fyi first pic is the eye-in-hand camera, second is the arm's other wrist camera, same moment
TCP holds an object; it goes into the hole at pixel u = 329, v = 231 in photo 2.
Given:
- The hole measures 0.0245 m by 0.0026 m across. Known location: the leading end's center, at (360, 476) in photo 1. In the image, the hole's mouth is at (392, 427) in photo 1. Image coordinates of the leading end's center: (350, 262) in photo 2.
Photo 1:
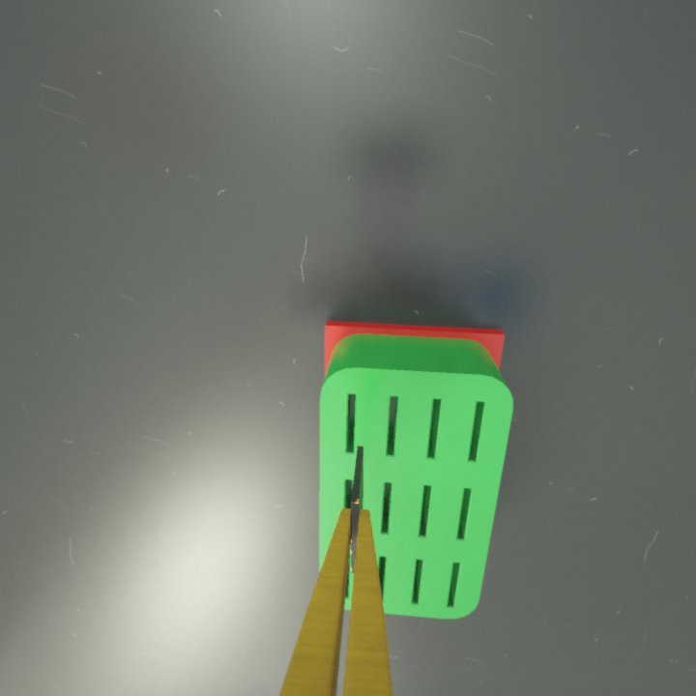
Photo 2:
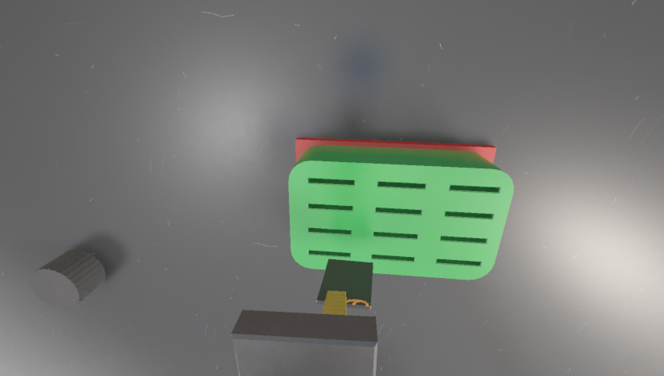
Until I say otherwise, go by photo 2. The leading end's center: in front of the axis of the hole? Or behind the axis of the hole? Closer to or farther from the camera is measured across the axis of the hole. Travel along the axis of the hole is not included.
Behind

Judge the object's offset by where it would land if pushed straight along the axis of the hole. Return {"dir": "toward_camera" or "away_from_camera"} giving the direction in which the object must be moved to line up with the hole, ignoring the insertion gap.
{"dir": "toward_camera"}

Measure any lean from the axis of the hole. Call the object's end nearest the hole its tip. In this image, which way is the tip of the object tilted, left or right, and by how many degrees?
Right, 4 degrees

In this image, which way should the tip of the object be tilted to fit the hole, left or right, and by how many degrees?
Left, 4 degrees
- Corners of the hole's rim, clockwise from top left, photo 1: (390, 396), (398, 397), (393, 456), (386, 455)
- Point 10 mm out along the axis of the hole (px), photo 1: (392, 442)
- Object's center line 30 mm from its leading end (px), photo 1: (355, 534)
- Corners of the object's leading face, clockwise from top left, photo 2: (328, 258), (373, 262), (373, 265), (328, 261)
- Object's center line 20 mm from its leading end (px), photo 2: (346, 286)
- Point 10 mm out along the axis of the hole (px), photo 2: (327, 240)
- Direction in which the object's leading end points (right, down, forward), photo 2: [0.16, -0.36, 0.92]
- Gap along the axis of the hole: 12.9 mm
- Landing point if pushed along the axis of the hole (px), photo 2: (351, 248)
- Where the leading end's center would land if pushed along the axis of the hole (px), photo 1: (362, 455)
